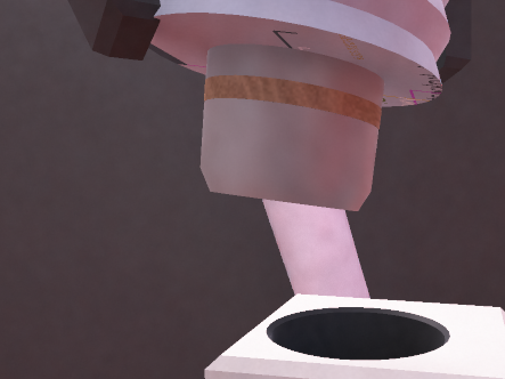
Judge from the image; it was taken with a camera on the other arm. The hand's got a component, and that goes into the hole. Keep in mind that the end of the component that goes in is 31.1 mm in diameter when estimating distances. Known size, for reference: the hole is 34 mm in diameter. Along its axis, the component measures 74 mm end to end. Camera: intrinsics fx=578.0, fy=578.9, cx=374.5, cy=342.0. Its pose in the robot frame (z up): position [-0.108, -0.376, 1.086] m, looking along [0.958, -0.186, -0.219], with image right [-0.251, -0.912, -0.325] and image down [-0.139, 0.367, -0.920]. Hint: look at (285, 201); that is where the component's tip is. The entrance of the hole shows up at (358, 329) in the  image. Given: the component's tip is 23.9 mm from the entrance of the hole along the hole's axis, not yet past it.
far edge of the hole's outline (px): (354, 308)
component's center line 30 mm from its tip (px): (302, 26)
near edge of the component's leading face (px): (281, 201)
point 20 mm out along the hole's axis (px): (361, 226)
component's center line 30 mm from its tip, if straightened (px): (282, 20)
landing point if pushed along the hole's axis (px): (287, 325)
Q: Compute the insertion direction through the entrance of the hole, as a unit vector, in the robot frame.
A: [0.17, 0.32, -0.93]
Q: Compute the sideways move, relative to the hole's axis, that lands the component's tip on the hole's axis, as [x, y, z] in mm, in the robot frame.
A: [-5.2, -12.3, -5.2]
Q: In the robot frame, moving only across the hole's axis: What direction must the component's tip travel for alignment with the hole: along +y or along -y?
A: -y
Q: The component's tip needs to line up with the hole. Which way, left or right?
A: right
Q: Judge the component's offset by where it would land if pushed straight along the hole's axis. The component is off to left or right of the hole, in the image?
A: Left
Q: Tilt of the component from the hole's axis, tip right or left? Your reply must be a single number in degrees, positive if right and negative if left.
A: -6
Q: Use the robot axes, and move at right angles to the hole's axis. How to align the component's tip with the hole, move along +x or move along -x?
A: -x
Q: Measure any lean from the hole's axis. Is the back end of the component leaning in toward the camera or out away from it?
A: away
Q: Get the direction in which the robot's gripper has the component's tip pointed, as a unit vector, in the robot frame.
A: [0.11, 0.43, -0.89]
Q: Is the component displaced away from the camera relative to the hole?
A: Yes
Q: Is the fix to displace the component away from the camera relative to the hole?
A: No
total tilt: 8°
